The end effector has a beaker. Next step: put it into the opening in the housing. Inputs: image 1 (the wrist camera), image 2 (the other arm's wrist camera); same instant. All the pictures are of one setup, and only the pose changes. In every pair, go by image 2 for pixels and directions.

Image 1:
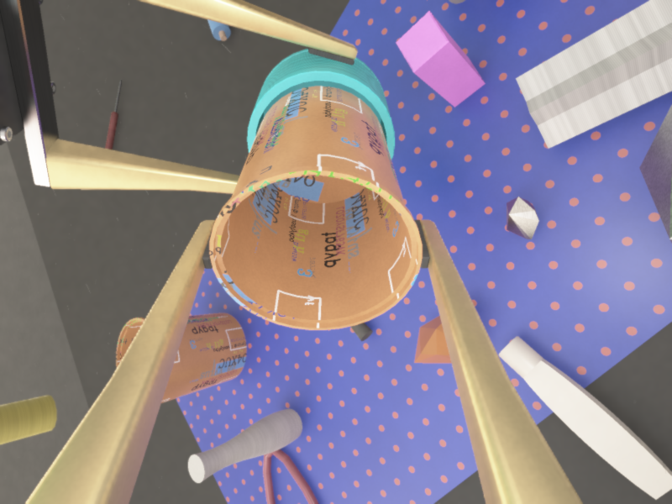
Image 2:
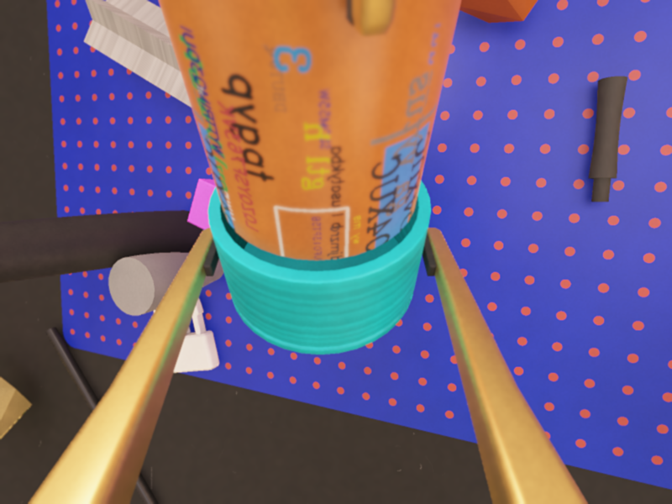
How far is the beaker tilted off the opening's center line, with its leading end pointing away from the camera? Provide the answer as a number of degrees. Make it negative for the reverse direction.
0

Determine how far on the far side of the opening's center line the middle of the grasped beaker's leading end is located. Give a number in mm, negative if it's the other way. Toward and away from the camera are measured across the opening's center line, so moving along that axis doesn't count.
0.0

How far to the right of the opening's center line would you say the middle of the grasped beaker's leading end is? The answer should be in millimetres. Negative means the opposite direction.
0.0

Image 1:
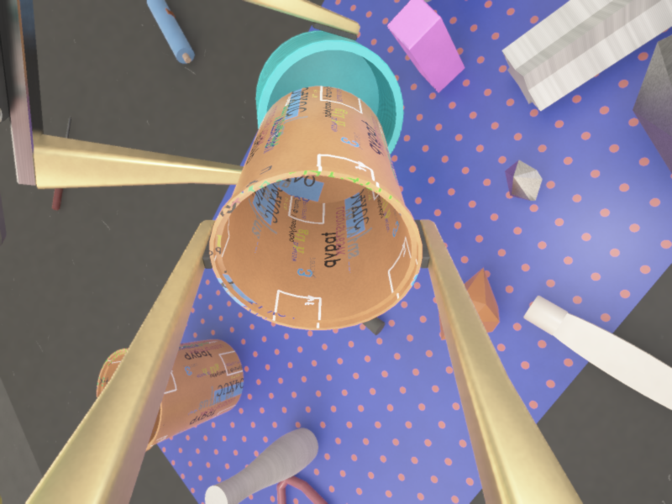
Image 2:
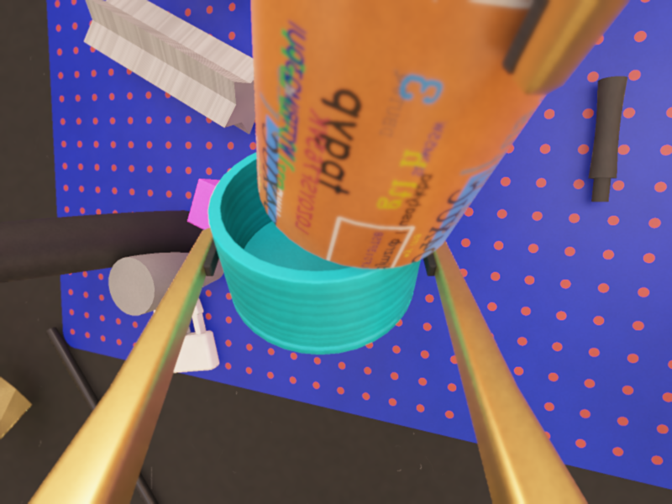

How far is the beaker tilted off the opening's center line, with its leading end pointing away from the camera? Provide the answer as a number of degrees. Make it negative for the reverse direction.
8

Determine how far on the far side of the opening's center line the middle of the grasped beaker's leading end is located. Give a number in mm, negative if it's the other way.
-2.9

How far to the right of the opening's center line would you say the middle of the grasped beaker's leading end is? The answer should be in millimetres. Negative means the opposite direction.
10.3

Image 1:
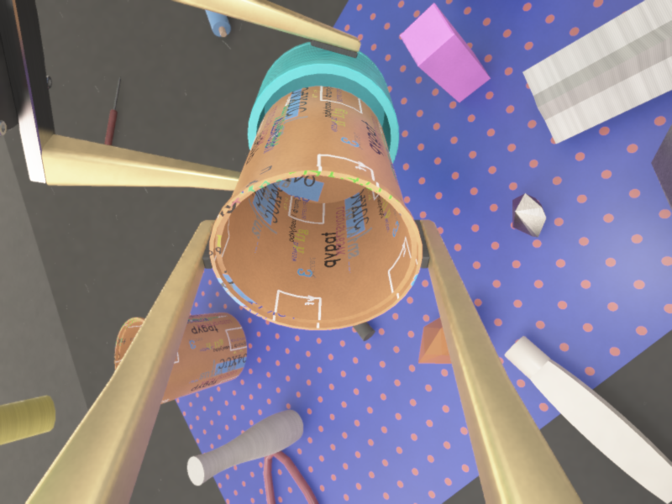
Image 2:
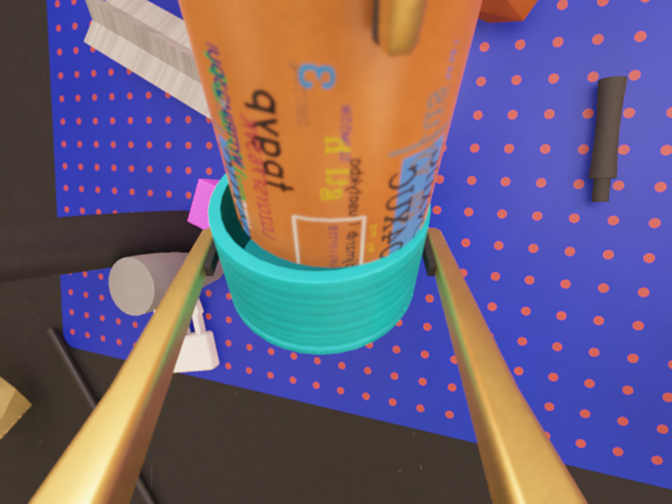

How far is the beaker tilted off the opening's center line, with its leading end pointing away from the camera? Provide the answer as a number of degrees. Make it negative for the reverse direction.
0

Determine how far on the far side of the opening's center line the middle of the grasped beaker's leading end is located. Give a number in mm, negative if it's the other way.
-0.2

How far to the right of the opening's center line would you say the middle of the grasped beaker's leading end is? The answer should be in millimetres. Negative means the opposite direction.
3.3
